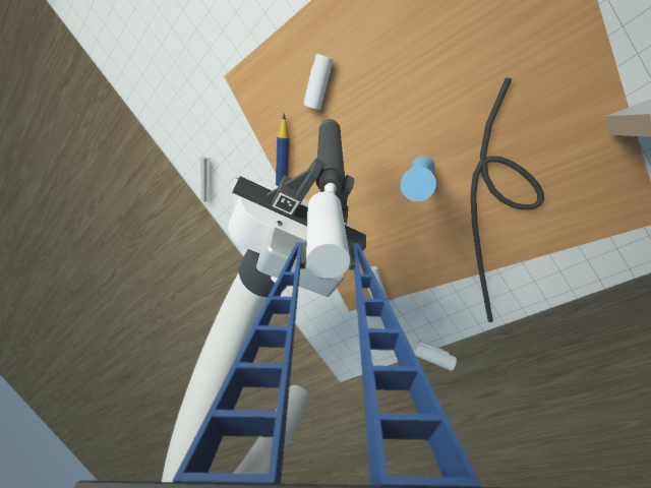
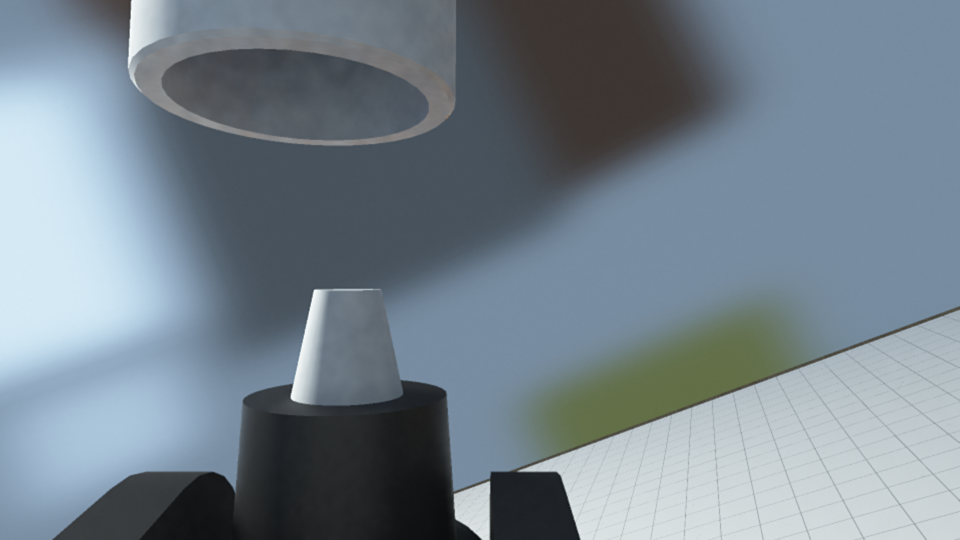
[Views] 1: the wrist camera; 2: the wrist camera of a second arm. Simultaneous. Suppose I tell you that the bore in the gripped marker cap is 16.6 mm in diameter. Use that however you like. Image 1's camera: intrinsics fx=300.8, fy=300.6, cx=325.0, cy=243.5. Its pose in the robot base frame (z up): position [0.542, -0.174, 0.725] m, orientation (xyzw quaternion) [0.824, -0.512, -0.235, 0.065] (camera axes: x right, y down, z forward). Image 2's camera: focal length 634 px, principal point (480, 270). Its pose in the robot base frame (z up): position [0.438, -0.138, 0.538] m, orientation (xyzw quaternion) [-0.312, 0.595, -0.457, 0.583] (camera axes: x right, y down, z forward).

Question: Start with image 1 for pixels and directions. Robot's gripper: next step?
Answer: Swing the gripped marker cap's tail end 2° left and 4° away from the camera, pivoting on its leading end. Shift the gripped marker cap 3.7 mm right and 1.9 mm toward the camera. Then slide it straight on.
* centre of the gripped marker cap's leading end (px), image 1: (324, 206)
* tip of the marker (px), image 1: (330, 194)
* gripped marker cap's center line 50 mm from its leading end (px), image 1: (328, 256)
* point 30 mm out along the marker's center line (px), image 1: (331, 220)
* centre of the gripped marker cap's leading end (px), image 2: (302, 103)
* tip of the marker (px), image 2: (348, 289)
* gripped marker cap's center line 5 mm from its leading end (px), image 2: (304, 30)
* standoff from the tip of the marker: 12.2 mm
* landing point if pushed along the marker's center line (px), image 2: (301, 290)
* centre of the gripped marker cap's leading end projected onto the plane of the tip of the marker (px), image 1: (324, 196)
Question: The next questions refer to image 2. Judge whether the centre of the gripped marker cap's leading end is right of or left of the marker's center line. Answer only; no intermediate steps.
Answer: left
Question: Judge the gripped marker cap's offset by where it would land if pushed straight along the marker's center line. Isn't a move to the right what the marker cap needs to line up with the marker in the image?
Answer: Yes
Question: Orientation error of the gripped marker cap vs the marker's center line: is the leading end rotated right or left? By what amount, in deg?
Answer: left, 1°
